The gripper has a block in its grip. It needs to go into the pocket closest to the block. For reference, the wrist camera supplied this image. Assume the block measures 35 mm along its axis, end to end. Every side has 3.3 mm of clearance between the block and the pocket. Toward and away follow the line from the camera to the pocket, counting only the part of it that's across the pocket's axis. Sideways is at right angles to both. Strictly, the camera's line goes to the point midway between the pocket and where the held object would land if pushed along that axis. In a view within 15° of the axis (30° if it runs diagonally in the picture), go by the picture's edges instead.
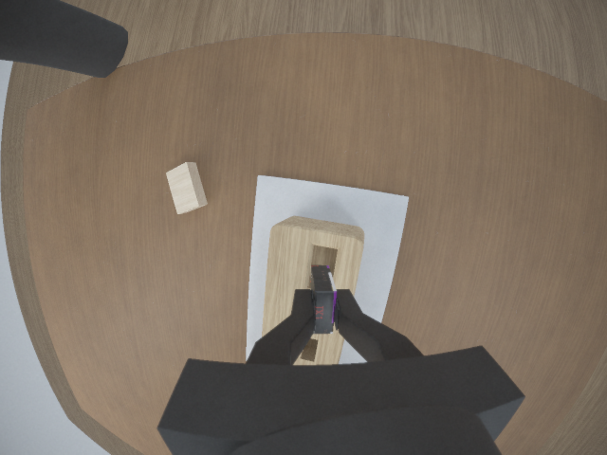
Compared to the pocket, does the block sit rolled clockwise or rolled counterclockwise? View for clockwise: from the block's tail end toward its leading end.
Counterclockwise
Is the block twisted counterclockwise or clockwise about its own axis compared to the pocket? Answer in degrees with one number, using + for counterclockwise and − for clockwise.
5.5
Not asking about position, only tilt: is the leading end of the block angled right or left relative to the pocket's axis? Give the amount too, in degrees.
Left, 15.8°
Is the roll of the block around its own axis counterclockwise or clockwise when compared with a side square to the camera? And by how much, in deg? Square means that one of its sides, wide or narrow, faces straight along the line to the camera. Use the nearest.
Clockwise, 12.1°
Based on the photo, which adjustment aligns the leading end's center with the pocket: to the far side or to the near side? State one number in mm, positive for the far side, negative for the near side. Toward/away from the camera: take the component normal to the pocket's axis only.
0.0
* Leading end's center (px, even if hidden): (318, 284)
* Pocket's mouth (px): (321, 270)
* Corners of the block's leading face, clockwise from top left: (312, 265), (327, 265), (325, 301), (311, 301)
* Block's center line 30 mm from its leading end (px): (323, 309)
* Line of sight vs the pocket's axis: 21.5°
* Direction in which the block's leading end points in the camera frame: [-0.03, -0.26, 0.96]
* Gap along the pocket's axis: 23.6 mm
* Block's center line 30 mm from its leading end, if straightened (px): (308, 305)
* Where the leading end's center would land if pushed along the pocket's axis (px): (325, 271)
